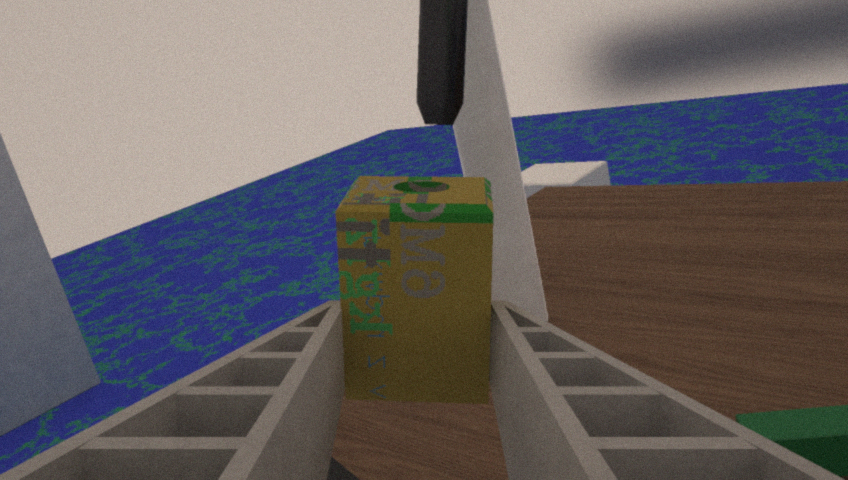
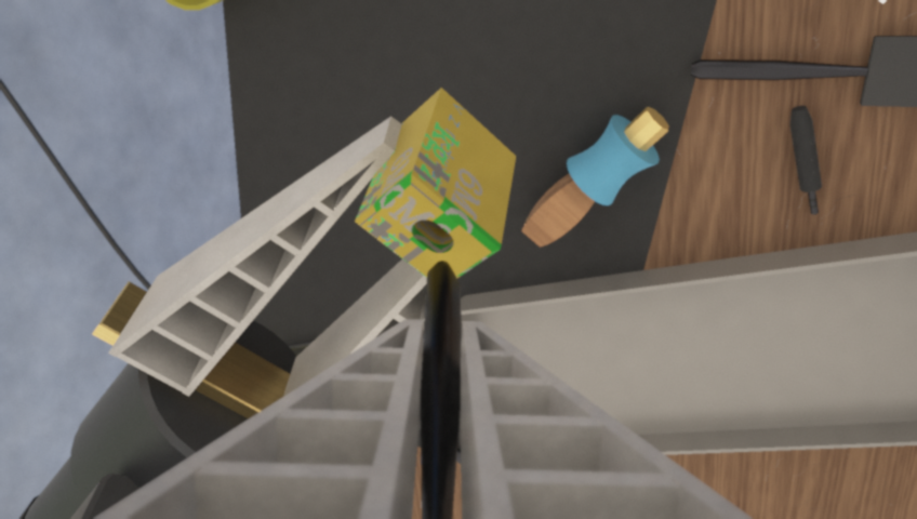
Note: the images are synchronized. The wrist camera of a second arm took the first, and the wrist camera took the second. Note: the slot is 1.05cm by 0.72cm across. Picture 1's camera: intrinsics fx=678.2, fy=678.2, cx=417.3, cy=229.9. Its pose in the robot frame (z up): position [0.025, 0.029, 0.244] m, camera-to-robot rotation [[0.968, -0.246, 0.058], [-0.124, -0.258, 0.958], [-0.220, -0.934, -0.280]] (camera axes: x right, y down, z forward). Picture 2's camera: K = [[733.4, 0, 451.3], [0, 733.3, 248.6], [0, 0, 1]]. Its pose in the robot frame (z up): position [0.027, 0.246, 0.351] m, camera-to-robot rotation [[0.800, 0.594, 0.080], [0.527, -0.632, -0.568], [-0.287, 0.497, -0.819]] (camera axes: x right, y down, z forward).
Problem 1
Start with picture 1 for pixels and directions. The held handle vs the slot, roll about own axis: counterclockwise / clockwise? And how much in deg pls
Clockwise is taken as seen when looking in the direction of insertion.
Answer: clockwise, 22 degrees

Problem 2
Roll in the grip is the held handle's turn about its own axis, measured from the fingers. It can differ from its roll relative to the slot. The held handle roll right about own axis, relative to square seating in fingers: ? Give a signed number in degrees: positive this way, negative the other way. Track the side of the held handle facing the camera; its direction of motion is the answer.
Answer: 26

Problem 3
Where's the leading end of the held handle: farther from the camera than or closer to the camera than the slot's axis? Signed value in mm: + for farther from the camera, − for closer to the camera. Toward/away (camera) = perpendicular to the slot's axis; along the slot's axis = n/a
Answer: 3

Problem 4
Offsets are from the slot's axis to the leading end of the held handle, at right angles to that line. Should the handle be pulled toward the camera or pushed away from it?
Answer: pulled

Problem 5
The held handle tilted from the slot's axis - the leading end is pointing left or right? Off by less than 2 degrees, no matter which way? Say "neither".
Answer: left

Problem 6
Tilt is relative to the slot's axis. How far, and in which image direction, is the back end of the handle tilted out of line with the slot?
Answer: 2° to the right

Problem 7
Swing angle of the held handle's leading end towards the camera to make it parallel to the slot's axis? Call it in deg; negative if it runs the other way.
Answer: -10

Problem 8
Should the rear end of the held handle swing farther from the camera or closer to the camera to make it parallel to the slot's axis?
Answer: closer

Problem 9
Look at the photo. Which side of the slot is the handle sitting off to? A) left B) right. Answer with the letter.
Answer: B

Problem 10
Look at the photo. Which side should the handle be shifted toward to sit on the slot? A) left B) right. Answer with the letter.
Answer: A
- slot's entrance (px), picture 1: [421, 186]
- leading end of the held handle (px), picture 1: [438, 124]
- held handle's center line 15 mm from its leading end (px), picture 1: [442, 40]
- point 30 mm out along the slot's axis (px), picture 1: [419, 17]
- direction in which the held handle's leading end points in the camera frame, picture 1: [-0.03, 0.99, 0.16]
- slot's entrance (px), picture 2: [432, 236]
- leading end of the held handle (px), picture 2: [444, 270]
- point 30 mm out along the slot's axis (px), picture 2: [405, 335]
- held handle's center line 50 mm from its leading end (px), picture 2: [438, 461]
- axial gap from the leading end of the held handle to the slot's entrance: 11 mm
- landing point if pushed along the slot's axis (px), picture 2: [452, 237]
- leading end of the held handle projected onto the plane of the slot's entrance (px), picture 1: [438, 181]

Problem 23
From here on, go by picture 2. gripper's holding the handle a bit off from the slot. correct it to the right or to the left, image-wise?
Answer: to the left

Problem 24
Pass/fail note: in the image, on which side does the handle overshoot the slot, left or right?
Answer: Right

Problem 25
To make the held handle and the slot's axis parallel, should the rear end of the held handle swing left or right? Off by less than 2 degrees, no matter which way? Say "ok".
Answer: left

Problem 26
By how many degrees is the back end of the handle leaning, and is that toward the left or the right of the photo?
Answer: 7°, toward the right.

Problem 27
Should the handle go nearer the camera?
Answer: No

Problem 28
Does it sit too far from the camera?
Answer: No.
